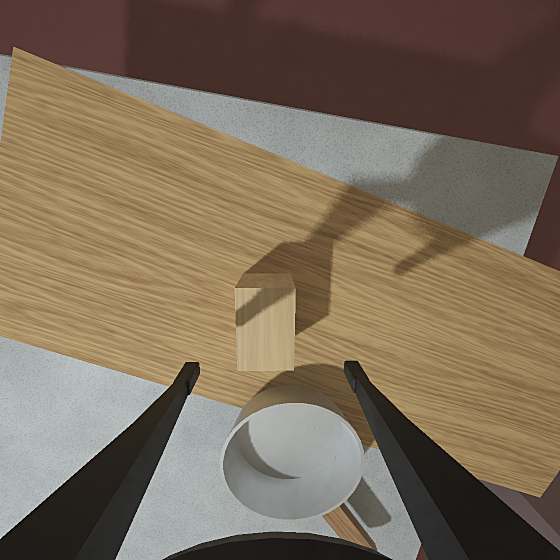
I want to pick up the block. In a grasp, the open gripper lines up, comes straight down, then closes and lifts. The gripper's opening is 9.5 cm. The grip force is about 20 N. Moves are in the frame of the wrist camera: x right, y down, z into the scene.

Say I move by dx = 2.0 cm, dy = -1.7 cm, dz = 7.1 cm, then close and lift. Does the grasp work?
No
